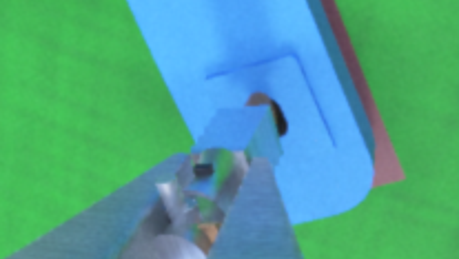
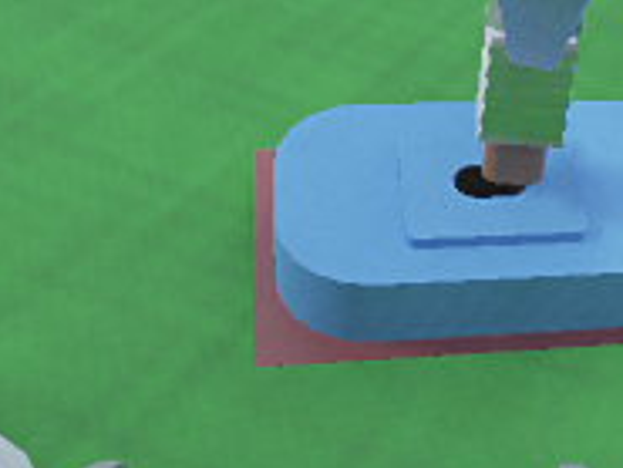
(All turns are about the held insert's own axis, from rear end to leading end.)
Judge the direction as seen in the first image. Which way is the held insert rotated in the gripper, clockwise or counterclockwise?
counterclockwise
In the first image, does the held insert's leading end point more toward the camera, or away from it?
away
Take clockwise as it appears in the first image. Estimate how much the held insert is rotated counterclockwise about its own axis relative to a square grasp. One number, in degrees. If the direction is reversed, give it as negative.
+11
